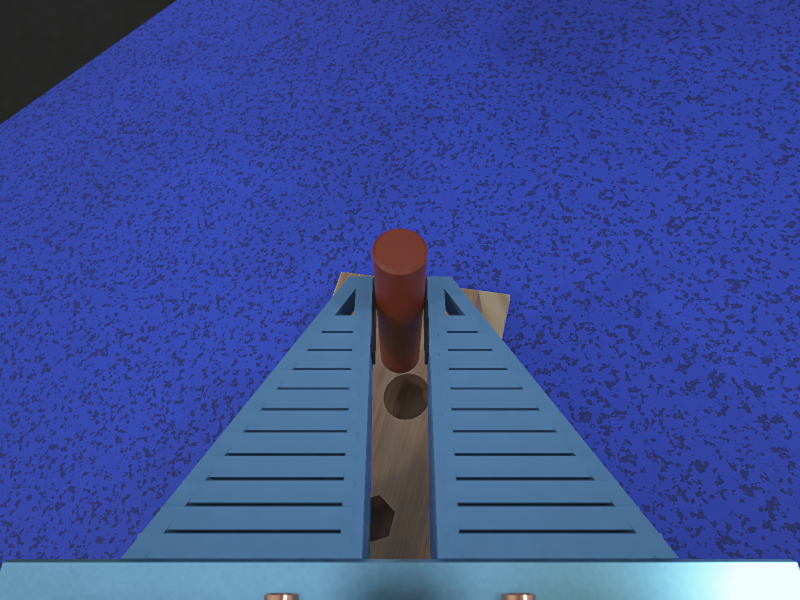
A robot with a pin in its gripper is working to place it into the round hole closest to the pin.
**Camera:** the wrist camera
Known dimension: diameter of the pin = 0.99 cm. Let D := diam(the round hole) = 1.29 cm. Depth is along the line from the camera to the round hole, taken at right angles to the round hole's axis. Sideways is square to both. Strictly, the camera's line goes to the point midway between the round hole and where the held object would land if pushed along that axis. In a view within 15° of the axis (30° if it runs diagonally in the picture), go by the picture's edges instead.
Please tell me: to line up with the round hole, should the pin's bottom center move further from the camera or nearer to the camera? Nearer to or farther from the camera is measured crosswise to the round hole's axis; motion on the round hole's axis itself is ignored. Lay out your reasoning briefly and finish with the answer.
Bottom at (399, 355), round hole at (406, 396)
Gap along the axis ≈ 11.8 mm
Pushed straight in, it lands at (409, 372)
Its miss has a component of 19.0 px further from the camera
Scale that way ≈ 3.43 px/mm
Offset = 19.0 / 3.43 = 5.5 mm
Answer: Nearer

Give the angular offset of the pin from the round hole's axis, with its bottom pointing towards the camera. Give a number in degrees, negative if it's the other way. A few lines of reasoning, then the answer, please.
Bottom at (399, 355)
30 mm back along its center line: (399, 300)
If it were straight, that would be at (369, 300)
The difference has a component of 14.1 px nearer to the camera
At about 4.09 px/mm, that's 14.1 / 4.09 = 3.4 mm
Its upper end leans asin(3.4 / 30) = 7° that way, so its bottom points further from the camera
Answer: -7

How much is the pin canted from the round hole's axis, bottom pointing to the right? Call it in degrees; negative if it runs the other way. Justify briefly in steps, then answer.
Bottom at (399, 355)
30 mm back along its center line: (399, 300)
If it were straight, that would be at (369, 300)
The difference has a component of 26.3 px to the right
At about 4.8 px/mm, that's 26.3 / 4.8 = 5.5 mm
Its upper end leans asin(5.5 / 30) = 11° that way, so its bottom points to the left
Answer: -11
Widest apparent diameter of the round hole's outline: 48 px
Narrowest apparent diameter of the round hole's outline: 45 px
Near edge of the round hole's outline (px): (418, 416)
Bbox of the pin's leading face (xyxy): [383, 340, 416, 371]
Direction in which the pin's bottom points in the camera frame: [0.00, 0.47, 0.88]
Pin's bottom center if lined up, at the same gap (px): (397, 381)
